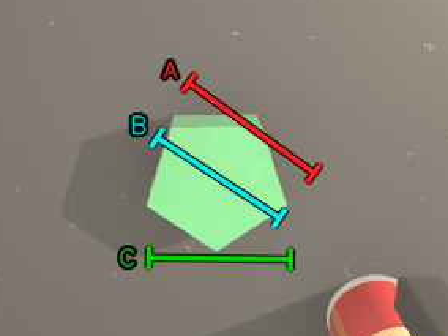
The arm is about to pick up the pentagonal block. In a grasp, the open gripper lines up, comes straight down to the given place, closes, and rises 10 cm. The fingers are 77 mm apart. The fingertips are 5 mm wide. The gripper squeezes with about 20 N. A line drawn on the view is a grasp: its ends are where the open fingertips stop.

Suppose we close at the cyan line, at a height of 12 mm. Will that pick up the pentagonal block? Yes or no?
Yes
